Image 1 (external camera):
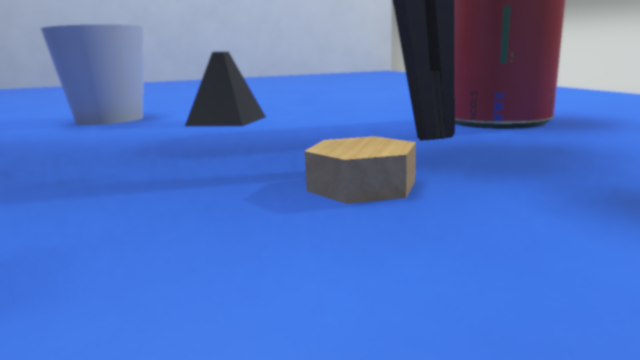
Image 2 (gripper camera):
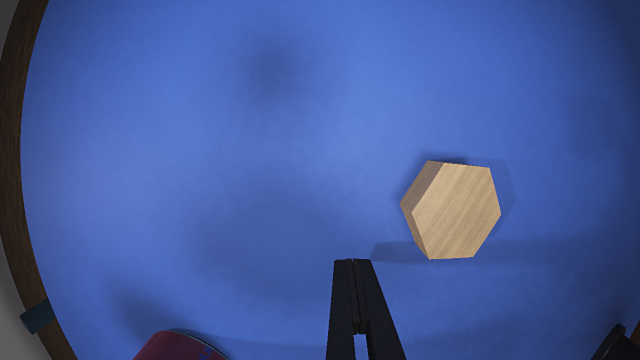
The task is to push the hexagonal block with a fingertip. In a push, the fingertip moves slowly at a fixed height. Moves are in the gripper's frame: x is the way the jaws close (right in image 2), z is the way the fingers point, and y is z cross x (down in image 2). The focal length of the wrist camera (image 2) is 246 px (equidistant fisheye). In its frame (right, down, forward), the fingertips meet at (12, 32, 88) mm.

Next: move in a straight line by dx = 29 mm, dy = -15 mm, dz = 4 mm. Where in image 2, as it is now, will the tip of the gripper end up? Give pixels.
(427, 224)

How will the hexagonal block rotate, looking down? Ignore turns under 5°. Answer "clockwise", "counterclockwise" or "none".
none

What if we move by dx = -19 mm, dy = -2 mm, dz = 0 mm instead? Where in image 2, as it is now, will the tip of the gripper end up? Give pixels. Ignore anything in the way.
(300, 263)
